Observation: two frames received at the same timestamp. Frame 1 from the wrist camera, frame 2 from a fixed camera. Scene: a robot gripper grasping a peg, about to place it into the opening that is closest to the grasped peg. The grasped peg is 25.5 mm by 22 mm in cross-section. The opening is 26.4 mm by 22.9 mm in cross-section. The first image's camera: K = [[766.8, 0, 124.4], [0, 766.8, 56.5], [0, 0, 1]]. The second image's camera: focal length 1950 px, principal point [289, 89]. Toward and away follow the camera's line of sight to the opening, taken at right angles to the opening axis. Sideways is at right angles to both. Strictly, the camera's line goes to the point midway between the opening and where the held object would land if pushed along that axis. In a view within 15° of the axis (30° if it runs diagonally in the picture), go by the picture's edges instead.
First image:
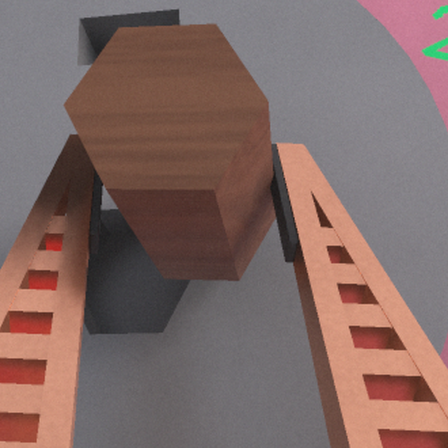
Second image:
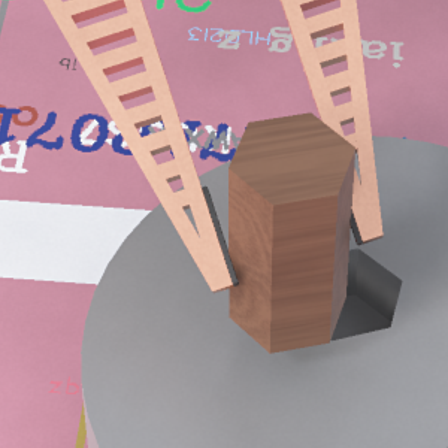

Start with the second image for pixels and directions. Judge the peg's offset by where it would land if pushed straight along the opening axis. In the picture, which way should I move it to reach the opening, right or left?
right

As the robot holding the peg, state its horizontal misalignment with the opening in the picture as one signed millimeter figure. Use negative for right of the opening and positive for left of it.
+12 mm

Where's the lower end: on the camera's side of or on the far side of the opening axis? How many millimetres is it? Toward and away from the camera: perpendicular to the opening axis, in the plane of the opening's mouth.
camera's side, 11 mm

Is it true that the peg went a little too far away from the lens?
No

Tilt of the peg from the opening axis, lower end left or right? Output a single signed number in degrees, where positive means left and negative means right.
0

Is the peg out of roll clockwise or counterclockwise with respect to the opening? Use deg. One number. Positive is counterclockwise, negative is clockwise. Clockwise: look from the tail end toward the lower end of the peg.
-3

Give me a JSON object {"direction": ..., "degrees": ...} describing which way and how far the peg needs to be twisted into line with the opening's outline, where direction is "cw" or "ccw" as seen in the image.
{"direction": "ccw", "degrees": 3}

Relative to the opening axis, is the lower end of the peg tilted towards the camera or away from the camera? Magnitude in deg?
0°
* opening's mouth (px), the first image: [126, 268]
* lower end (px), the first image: [202, 216]
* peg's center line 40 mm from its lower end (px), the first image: [171, 126]
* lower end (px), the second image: [287, 307]
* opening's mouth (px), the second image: [345, 293]
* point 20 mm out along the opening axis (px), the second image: [349, 235]
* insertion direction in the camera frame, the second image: [-0.02, 0.69, 0.72]
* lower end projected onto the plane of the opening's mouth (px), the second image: [287, 331]
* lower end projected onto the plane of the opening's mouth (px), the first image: [207, 230]
